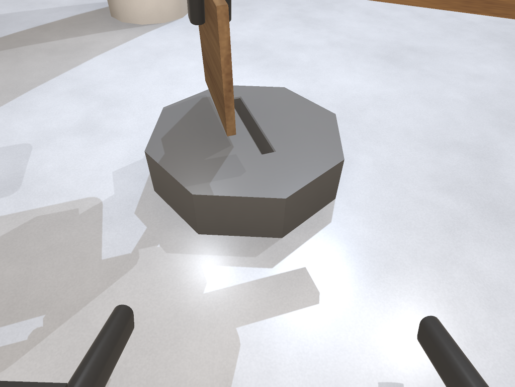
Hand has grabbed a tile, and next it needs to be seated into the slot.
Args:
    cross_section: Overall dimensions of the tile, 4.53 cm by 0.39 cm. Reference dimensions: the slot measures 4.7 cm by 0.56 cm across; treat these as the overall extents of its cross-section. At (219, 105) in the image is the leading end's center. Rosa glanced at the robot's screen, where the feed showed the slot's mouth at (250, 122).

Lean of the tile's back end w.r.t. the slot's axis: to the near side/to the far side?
near side
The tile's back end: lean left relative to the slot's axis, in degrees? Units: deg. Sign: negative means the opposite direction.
1
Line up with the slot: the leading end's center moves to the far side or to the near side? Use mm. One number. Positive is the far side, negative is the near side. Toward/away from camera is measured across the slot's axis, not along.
-6.0
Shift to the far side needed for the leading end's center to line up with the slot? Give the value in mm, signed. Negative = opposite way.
-6.0
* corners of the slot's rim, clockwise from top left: (229, 98), (240, 97), (274, 151), (262, 153)
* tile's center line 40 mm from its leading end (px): (211, 17)
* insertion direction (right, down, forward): [-0.02, 0.72, 0.70]
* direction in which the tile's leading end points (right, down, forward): [0.00, 0.67, 0.75]
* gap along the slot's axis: 5.6 mm
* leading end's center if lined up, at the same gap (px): (250, 112)
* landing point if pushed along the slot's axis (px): (220, 116)
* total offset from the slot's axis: 15.1 mm
